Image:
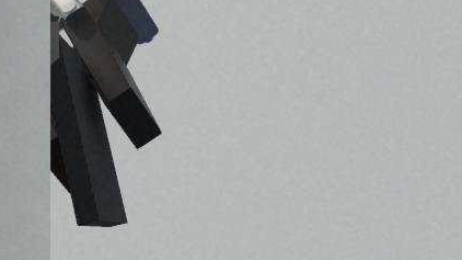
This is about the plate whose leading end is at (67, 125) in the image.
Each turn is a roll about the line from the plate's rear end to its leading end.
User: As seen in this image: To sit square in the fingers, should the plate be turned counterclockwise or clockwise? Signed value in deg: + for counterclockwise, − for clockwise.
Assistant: +20
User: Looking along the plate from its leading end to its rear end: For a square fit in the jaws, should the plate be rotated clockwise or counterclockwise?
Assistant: Counterclockwise
